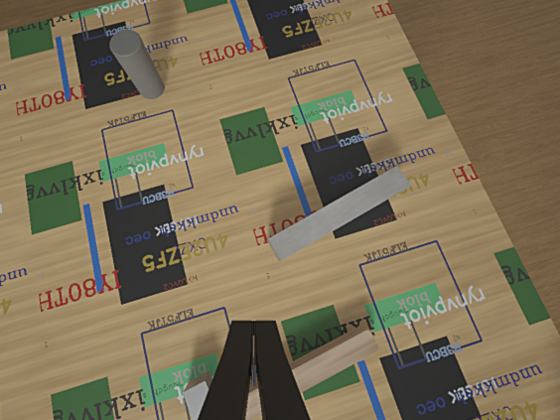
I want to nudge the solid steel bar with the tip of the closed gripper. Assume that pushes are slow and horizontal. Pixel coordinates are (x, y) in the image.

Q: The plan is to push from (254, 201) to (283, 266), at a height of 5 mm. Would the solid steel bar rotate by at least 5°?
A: Yes
